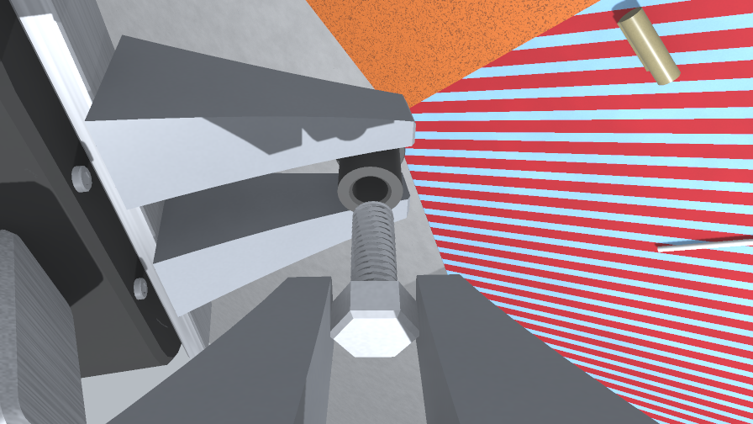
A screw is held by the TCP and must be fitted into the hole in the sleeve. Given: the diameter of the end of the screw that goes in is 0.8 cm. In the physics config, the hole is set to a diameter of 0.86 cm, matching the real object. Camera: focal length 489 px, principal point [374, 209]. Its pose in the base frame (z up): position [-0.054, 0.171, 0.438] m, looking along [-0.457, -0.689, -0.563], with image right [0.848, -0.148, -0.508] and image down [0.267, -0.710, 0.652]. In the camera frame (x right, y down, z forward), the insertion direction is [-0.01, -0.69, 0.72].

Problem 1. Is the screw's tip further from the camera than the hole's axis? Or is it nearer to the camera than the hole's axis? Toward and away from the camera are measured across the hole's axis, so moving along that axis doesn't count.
Nearer

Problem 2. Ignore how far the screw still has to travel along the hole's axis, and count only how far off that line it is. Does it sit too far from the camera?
No.

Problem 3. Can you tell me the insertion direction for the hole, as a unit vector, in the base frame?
[-0.53, 0.00, -0.85]

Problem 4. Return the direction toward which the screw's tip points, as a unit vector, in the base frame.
[-0.53, 0.00, -0.85]

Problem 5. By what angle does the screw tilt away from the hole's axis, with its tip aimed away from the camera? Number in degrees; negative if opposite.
0
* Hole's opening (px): [370, 192]
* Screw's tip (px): [373, 215]
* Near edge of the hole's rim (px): [370, 178]
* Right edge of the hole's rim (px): [388, 192]
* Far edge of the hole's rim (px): [370, 205]
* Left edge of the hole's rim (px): [352, 192]
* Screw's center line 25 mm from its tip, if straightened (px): [374, 329]
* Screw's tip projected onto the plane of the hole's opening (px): [371, 151]
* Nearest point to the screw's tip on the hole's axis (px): [370, 256]
